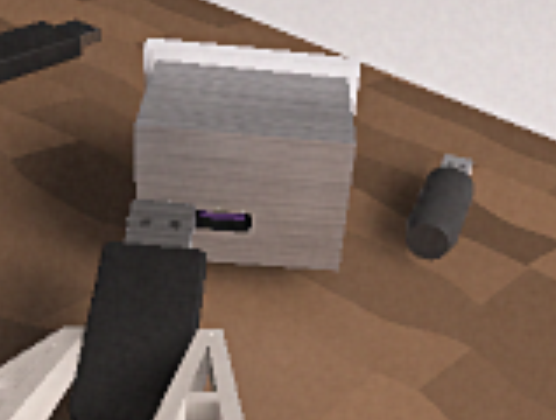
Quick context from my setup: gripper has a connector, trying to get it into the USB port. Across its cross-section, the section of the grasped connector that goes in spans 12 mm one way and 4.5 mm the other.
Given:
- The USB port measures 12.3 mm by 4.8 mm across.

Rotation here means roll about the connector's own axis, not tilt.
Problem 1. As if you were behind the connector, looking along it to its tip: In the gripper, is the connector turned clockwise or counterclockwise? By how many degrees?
Clockwise, 7°
